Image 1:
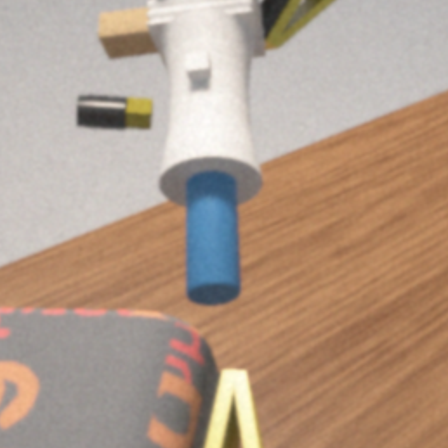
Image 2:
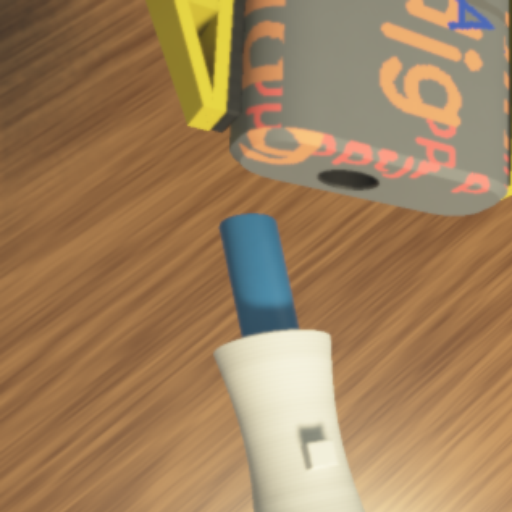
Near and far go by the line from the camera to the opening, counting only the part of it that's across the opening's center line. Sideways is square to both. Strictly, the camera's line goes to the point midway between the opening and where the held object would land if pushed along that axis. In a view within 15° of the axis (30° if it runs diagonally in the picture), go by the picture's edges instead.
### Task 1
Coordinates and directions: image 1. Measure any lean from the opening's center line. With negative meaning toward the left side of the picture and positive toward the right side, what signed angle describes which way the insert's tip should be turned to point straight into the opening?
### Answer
-12°

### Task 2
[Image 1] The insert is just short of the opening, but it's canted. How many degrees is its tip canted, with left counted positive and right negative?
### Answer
-12°

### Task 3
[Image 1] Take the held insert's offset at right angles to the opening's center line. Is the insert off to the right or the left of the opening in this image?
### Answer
The right

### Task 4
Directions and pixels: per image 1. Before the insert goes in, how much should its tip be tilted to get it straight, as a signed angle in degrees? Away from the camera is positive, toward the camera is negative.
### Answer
-5°
